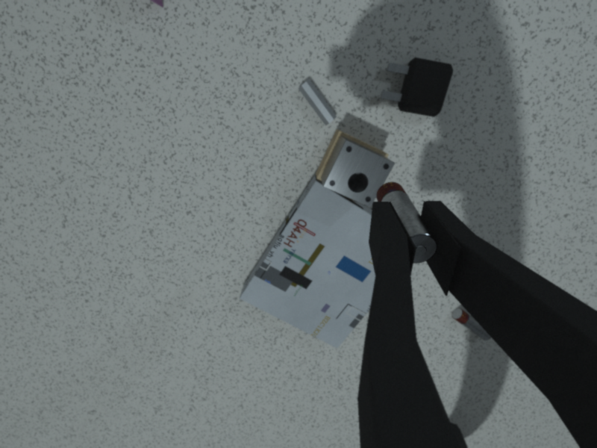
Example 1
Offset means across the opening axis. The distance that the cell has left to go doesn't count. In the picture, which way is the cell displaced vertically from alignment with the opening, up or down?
Up
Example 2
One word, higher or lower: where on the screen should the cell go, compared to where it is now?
lower
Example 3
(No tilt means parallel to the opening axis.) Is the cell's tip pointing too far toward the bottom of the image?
No
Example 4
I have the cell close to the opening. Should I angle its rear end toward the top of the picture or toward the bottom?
Top
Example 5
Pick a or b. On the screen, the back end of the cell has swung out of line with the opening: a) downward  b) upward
a
